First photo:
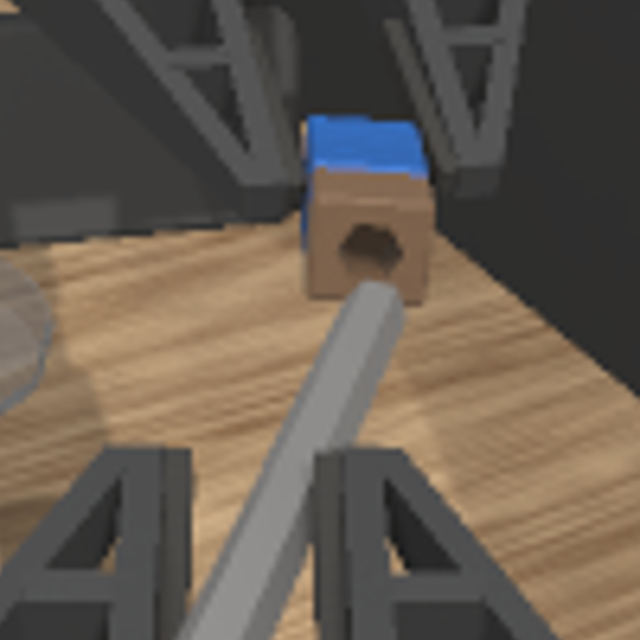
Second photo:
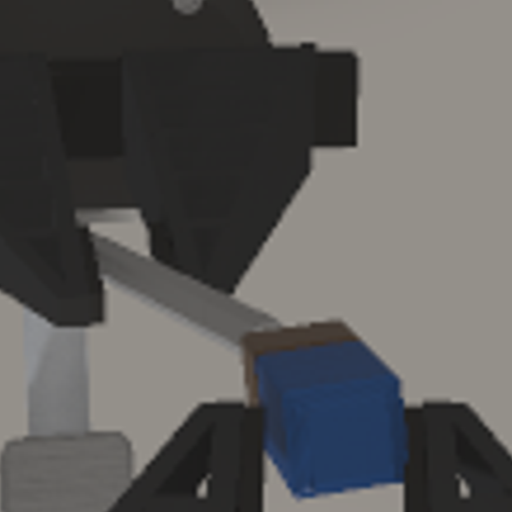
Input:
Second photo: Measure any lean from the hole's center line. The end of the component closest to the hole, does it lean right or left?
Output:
It leans right.
